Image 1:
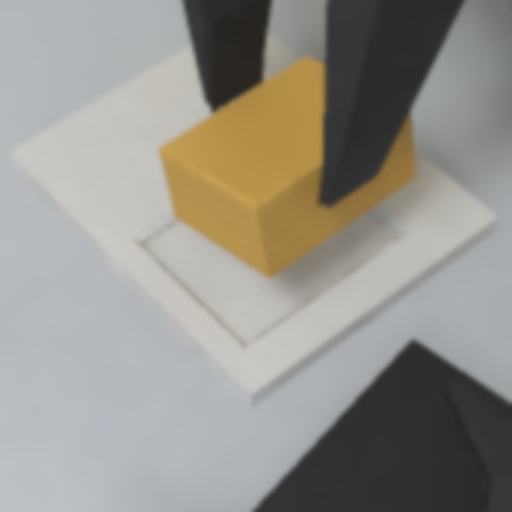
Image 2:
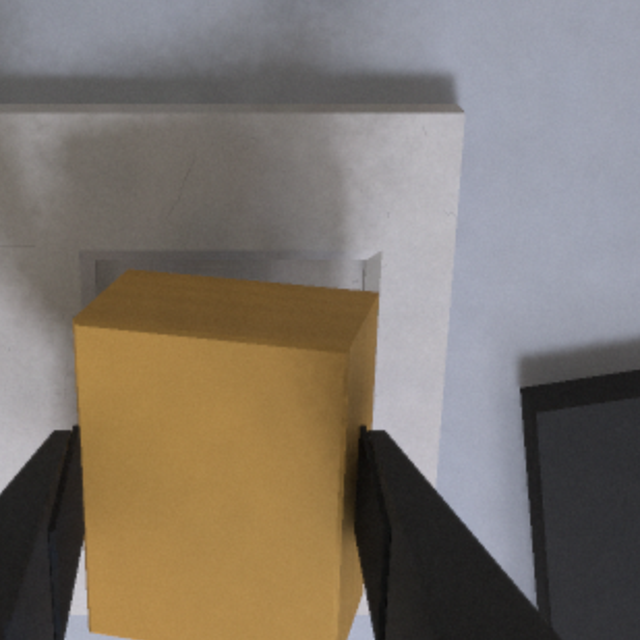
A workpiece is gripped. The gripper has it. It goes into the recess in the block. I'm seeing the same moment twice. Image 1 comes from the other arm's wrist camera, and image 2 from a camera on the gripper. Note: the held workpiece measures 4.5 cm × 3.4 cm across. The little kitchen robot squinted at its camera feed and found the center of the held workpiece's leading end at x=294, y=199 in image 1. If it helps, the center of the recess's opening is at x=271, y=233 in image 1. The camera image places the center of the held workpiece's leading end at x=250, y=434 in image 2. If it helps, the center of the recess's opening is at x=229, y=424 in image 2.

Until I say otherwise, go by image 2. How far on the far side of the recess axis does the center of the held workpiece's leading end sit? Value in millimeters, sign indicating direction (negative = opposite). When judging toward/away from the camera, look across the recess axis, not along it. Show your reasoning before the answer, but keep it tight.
Image 2: leading end at x=250, y=434, recess at x=229, y=424
Image 1: leading end at x=294, y=199, recess at x=271, y=233
Let g be the gap along the axis, d the offset away from image 2's camera, and s the offset to the right in image 2
s ≈ 2.9 mm
In image 2 it looks 1.4 mm out along the axis: 0.42 g + 0.91 d - 0.02 s = 1.4
In image 1 it looks 8.2 mm out along the axis: 0.63 g - 0.57 d - 0.52 s = 8.2
Solving: g = 11.9 mm, d = -3.9 mm
Answer: -3.9

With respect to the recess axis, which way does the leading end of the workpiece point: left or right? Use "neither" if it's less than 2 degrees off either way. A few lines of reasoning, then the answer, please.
Leading end at x=250, y=434
20 mm back along its center line: x=209, y=500
If it were straight, that would be at x=253, y=502
The difference has a component of 44.4 px left
At about 8.01 px/mm, that's 44.4 / 8.01 = 5.5 mm
Its back end leans asin(5.5 / 20) = 16° that way, so its leading end points right
Answer: Right

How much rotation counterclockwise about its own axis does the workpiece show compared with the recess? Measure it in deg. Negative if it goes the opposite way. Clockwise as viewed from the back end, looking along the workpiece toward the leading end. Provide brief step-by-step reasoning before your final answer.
Across its leading end, its midline runs from x=137, y=420 to x=367, y=448
Matched to the recess, that would run from x=137, y=420 to x=367, y=448
So it's rolled about 0°
Answer: 0

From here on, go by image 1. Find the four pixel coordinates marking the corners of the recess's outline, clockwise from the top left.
x=141, y=237, x=293, y=139, x=400, y=230, x=245, y=338

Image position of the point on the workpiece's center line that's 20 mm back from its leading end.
x=283, y=128

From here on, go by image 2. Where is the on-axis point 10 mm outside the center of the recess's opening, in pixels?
x=230, y=453

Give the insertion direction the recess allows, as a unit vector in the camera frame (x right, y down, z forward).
[0.00, -0.42, 0.91]

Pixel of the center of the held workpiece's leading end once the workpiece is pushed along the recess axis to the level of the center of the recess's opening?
x=248, y=399

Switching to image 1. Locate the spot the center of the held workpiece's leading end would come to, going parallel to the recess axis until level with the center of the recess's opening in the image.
x=290, y=232

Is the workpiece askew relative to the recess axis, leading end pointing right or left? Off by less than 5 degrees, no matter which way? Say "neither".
Right
